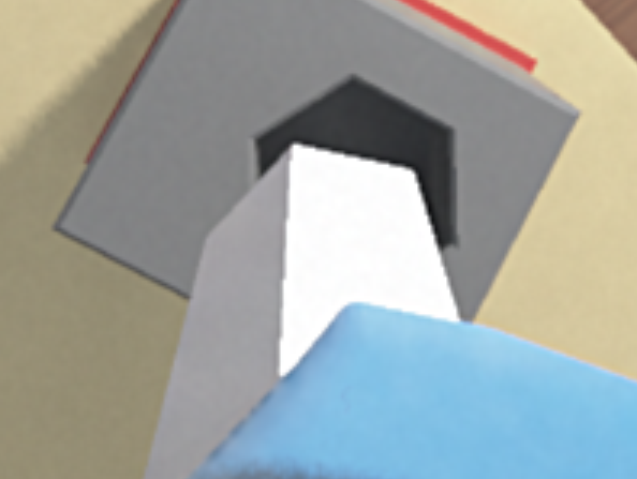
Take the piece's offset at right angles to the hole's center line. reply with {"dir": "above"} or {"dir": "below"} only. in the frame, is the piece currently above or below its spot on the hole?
{"dir": "below"}
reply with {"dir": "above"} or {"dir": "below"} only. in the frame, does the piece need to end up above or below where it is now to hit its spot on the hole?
{"dir": "above"}
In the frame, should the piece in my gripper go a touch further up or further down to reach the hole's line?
up
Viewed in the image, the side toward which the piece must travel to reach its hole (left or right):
Right
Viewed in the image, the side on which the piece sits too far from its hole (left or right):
Left
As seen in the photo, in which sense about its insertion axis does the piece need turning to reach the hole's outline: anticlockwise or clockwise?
clockwise
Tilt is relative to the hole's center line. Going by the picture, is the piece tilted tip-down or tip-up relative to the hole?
tip-up
